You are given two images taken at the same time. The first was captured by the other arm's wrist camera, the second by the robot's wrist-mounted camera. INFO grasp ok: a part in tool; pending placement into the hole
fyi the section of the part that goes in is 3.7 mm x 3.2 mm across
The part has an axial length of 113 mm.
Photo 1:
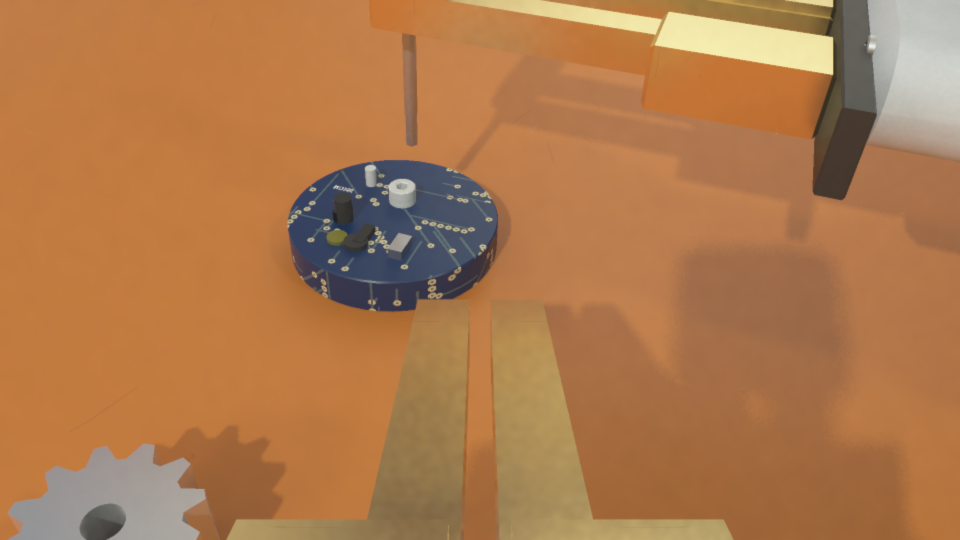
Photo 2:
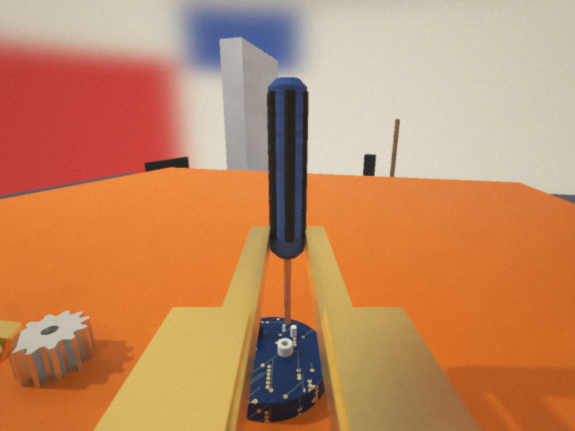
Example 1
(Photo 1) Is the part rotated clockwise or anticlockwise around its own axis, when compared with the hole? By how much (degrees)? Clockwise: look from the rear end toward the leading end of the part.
Unclear from this view: somewhere between 9.0° clockwise and 25.0° anticlockwise. A closer look or another angle would help.
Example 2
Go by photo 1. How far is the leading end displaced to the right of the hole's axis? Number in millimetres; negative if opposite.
3.2
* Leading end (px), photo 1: (411, 143)
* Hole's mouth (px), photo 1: (402, 185)
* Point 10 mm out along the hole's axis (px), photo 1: (401, 157)
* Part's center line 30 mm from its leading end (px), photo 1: (409, 45)
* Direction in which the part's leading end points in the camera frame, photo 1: [-0.03, 0.77, 0.64]
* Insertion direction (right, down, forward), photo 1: [-0.03, 0.77, 0.64]
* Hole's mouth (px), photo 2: (285, 342)
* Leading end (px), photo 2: (287, 322)
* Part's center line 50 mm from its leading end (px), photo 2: (287, 229)
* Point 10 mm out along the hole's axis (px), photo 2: (285, 326)
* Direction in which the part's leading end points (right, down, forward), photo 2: [0.00, 0.96, 0.28]
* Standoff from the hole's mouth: 14.4 mm
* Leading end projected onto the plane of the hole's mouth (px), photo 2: (287, 346)
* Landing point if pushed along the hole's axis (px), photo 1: (412, 185)
